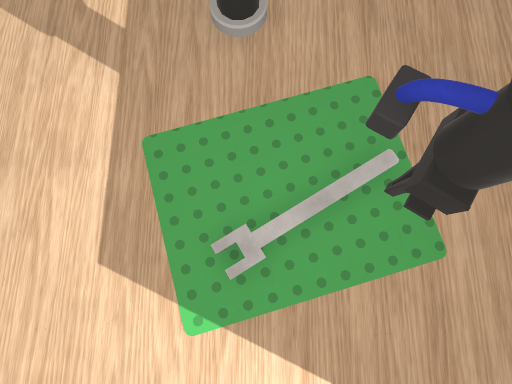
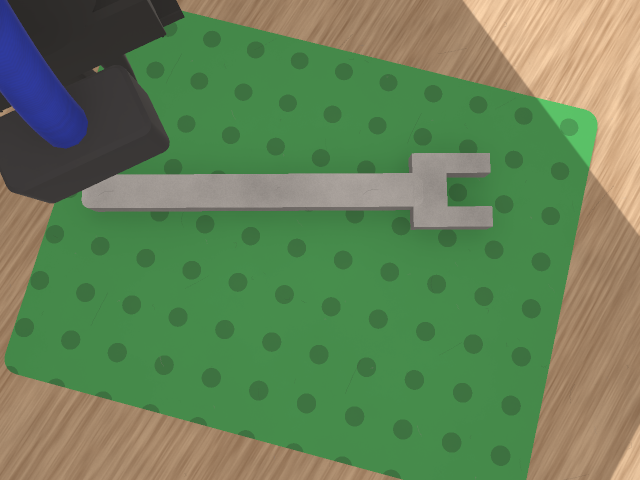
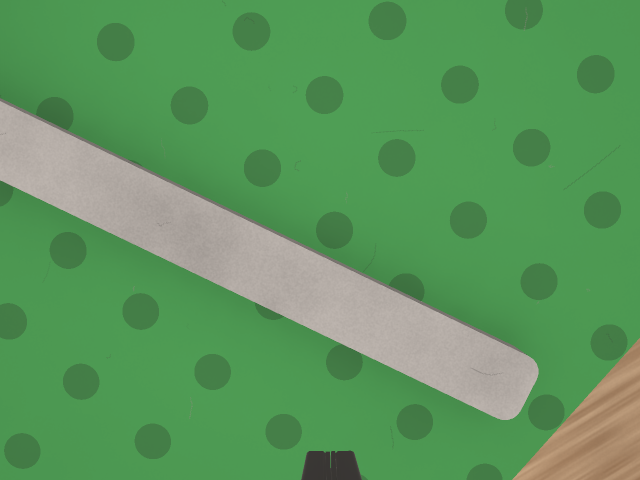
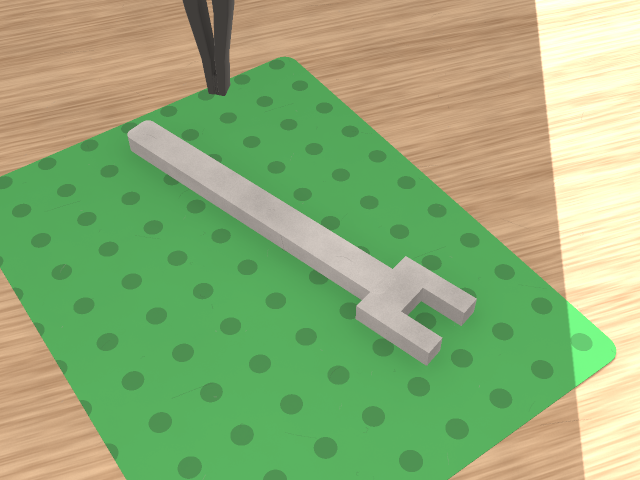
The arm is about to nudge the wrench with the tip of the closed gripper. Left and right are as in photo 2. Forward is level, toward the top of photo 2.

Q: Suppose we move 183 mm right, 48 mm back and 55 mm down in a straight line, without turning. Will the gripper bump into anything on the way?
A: Yes
